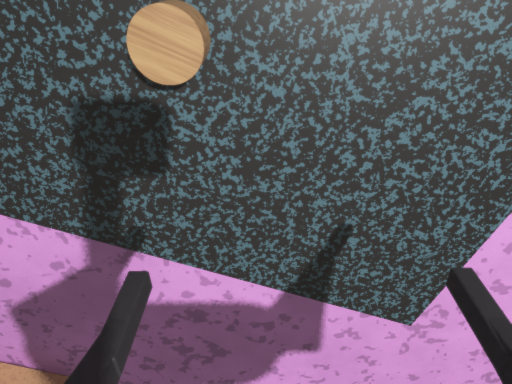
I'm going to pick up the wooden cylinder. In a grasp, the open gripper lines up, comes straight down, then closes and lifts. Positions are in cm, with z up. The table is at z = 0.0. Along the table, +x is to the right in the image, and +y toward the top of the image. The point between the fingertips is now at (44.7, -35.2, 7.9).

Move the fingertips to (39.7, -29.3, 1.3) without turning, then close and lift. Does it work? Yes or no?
Yes
